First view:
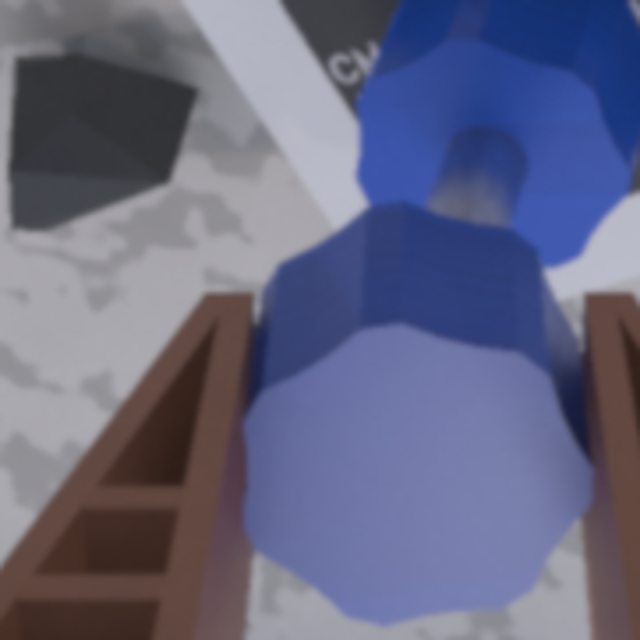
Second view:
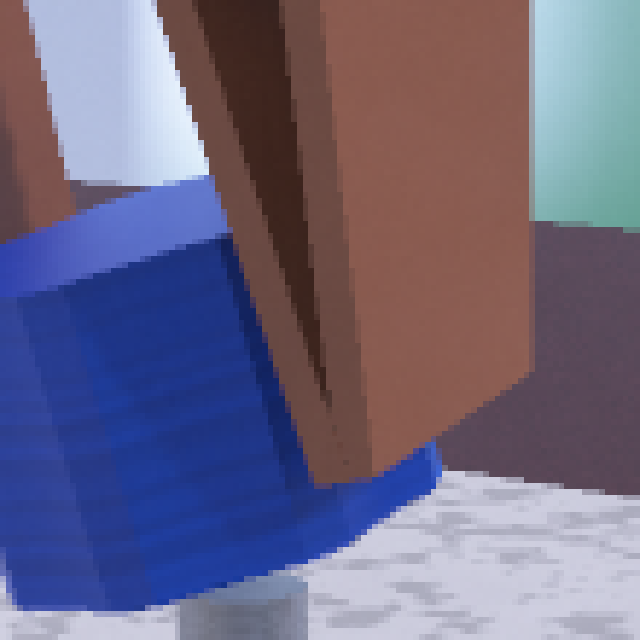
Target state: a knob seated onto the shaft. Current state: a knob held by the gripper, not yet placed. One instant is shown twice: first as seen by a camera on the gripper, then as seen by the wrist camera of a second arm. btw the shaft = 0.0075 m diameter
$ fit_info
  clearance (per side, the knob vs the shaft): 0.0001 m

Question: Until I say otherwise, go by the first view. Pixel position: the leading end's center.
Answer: (415, 343)
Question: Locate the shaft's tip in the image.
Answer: (426, 337)
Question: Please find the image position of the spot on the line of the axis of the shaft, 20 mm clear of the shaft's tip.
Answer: (365, 513)
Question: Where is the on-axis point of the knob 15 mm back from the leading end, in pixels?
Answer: (413, 453)
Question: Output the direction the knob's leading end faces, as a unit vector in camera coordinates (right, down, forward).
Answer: [0.00, -0.37, 0.93]
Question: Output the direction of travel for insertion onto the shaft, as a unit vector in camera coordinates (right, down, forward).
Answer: [0.22, -0.50, 0.84]
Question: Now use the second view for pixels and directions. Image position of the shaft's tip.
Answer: (242, 586)
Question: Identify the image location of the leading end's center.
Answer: (223, 536)
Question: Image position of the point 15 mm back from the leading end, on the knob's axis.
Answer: (151, 285)
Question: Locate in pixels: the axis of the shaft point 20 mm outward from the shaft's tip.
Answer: (243, 237)
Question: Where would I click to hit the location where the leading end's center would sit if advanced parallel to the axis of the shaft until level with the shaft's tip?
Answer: (223, 594)
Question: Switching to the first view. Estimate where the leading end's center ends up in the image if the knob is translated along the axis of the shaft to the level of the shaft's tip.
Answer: (424, 316)
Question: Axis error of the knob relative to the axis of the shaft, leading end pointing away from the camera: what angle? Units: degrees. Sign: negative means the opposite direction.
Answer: 12
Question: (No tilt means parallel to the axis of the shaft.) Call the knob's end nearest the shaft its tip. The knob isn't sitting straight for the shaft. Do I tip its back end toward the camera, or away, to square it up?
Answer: Away
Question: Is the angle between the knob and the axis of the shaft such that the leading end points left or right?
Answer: Left
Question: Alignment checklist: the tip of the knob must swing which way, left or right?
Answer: right
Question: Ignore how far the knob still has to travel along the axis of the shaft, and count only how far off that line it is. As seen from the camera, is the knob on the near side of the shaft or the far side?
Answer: near
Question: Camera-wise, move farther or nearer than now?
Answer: Farther
